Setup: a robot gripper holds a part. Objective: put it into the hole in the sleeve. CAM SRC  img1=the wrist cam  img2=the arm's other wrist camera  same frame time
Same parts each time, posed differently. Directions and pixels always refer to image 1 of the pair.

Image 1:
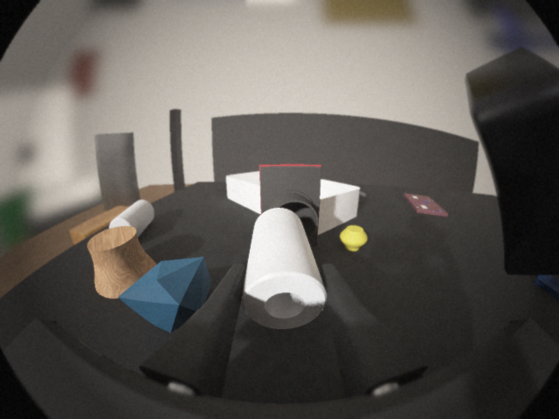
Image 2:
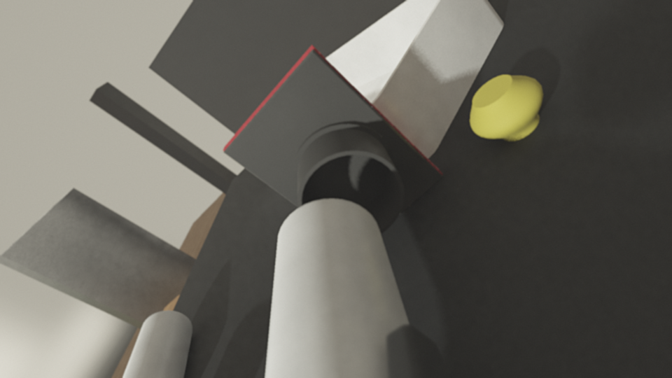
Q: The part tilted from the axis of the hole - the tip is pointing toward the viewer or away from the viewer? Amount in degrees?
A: 0°
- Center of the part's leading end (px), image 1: (278, 230)
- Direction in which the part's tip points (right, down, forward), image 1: [-0.06, -0.31, 0.95]

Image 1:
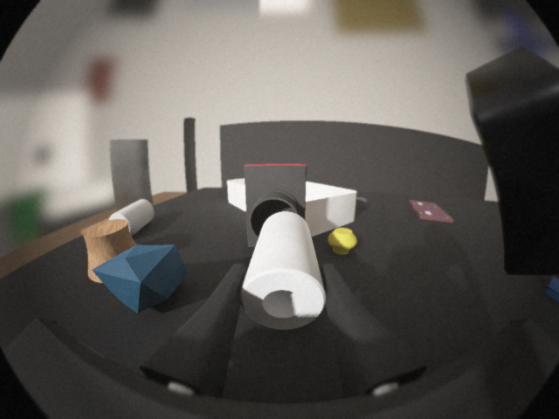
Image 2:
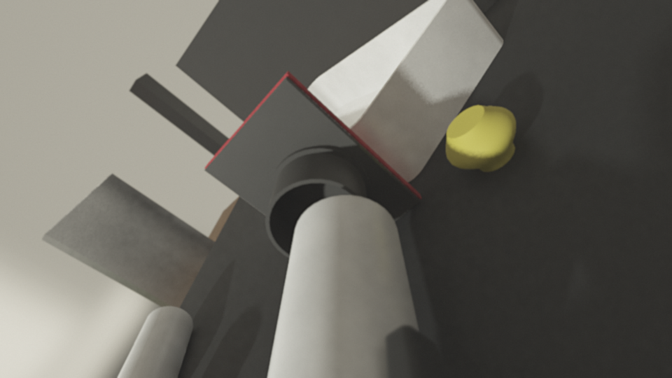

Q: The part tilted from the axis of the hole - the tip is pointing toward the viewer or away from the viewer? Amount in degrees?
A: 0°
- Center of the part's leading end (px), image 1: (285, 234)
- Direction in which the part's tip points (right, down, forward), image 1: [0.03, -0.25, 0.97]

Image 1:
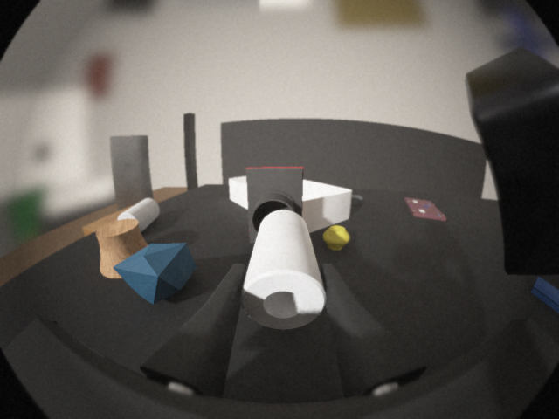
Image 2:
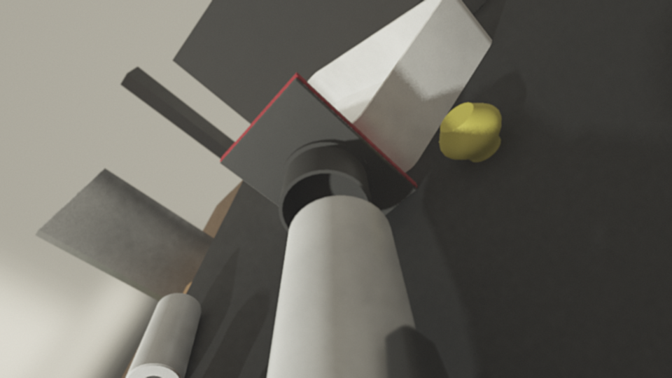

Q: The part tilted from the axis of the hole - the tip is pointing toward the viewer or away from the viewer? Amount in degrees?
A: 0°
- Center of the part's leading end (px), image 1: (283, 233)
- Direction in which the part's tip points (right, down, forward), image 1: [0.00, -0.28, 0.96]

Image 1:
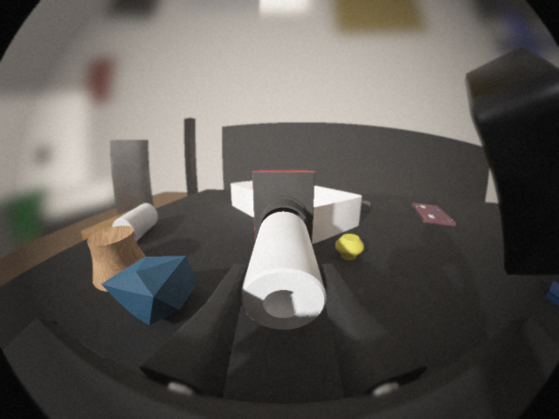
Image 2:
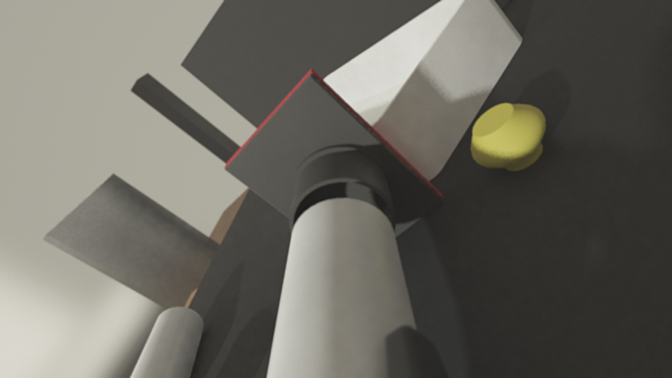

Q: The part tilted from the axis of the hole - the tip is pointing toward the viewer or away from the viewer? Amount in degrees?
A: 0°
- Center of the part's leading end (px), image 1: (283, 234)
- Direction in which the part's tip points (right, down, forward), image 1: [0.00, -0.25, 0.97]

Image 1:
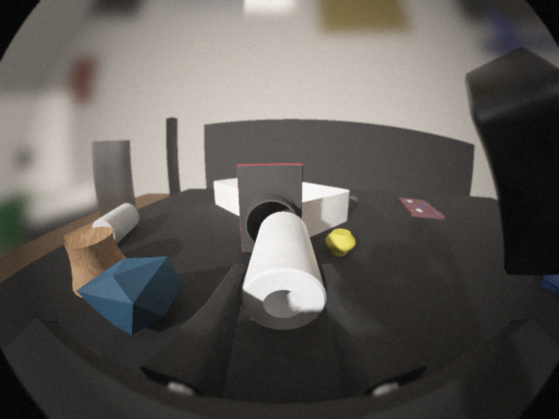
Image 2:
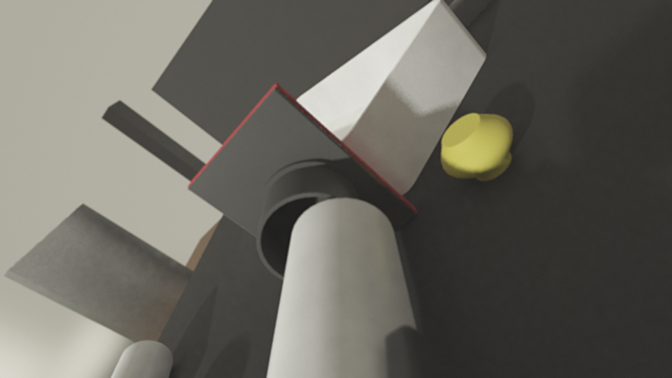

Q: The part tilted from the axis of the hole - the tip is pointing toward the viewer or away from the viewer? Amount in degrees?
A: Away, 1°
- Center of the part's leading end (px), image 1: (283, 234)
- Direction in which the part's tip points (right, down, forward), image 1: [0.00, -0.25, 0.97]
